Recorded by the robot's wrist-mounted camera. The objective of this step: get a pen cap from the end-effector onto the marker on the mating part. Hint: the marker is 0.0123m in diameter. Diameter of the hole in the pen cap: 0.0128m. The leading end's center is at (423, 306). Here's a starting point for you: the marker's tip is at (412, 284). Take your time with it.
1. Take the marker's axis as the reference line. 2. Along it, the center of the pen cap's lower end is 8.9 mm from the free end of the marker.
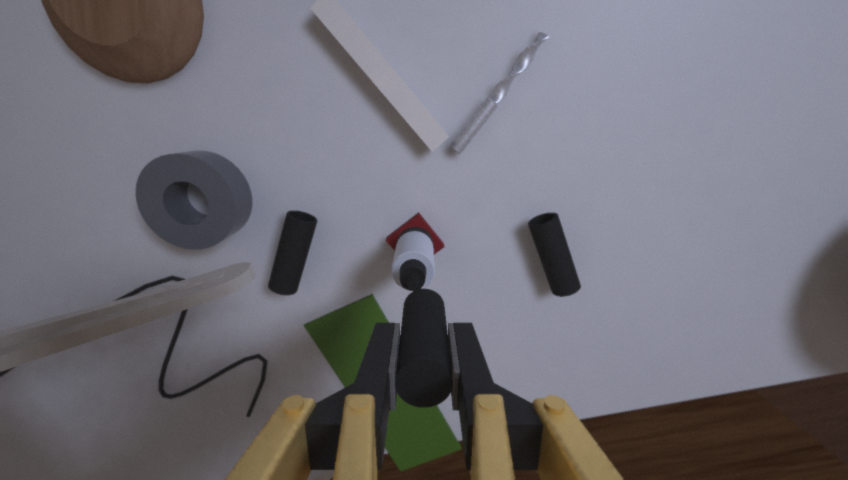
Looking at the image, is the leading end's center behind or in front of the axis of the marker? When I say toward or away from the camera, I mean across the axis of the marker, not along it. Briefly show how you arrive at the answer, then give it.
Leading end at (423, 306), marker at (412, 284)
Gap along the axis ≈ 8.9 mm
Pushed straight on, it lands at (423, 296)
Its miss has a component of 11.2 px away from the viewer
Scale that way ≈ 2.18 px/mm
Offset = 11.2 / 2.18 = 5.1 mm
Answer: Behind

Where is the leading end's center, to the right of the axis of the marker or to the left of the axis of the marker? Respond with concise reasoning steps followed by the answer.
Leading end at (423, 306), marker at (412, 284)
Gap along the axis ≈ 8.9 mm
Pushed straight on, it lands at (423, 296)
Its miss has a component of 12.3 px to the right
Scale that way ≈ 2.41 px/mm
Offset = 12.3 / 2.41 = 5.1 mm
Answer: Right
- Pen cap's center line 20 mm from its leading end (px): (423, 335)
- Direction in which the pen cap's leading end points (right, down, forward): [0.00, -0.31, 0.95]
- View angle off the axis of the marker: 25°
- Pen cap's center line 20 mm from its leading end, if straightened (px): (423, 335)
